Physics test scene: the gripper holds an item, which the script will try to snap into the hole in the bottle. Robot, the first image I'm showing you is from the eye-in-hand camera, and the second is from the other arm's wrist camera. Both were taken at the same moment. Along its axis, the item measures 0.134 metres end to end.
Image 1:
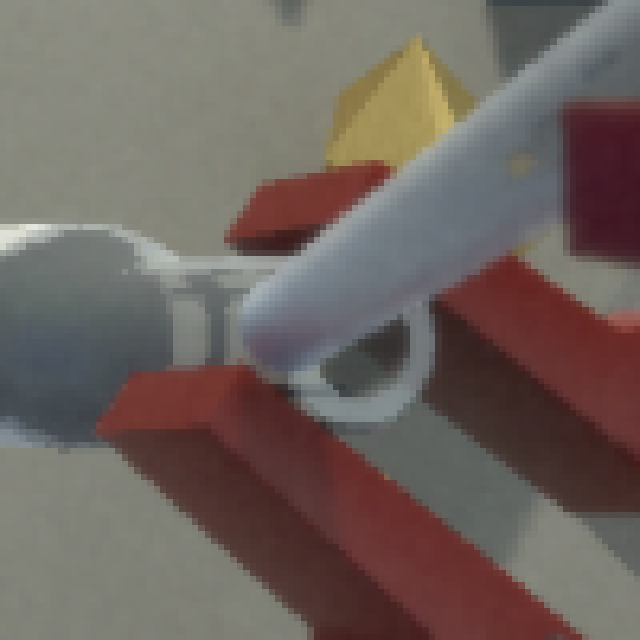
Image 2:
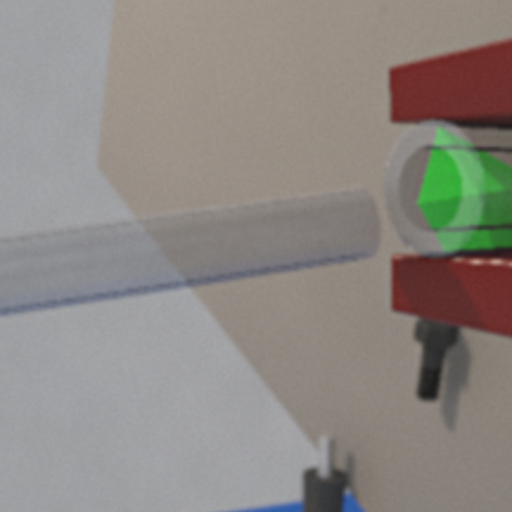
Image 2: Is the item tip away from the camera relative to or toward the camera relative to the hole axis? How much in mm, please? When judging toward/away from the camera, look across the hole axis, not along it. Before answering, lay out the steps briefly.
Image 2: tip at (364, 222), hole at (429, 188)
Image 1: tip at (287, 324), hole at (362, 343)
Let g be the gap along the axis, d the offset away from image 2's camera, and s the offset downward in image 2
s ≈ 3.2 mm
In image 2 it looks 6.6 mm out along the axis: 0.67 g + 0.74 d - 0.01 s = 6.6
In image 1 it looks -5.5 mm out along the axis: 0.49 g - 0.72 d - 0.49 s = -5.5
Solving: g = 2.2 mm, d = 7.0 mm
So: Away, 7.0 mm

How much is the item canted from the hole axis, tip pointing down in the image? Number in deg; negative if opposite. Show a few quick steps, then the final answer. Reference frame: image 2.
Tip at (364, 222)
30 mm back along its center line: (72, 265)
If it were straight, that would be at (114, 230)
The difference has a component of 37.0 px down in the image
At about 11.23 px/mm, that's 37.0 / 11.23 = 3.3 mm
Its back end leans asin(3.3 / 30) = 6° that way, so its tip points up in the image
So: -6

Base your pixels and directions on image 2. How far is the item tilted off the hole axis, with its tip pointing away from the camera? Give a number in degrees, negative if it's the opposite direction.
-20
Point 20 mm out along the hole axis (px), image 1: (501, 346)
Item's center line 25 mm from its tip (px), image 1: (342, 286)
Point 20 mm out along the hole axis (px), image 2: (274, 190)
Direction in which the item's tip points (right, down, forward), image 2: [0.94, -0.13, 0.32]
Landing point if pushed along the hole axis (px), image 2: (379, 221)
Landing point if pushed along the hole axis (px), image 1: (274, 323)

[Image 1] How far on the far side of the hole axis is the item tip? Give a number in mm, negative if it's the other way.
-7.5

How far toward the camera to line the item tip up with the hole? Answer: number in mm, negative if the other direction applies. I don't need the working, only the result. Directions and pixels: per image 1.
-7.5

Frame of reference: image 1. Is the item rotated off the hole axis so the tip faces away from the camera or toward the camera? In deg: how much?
Away, 20°
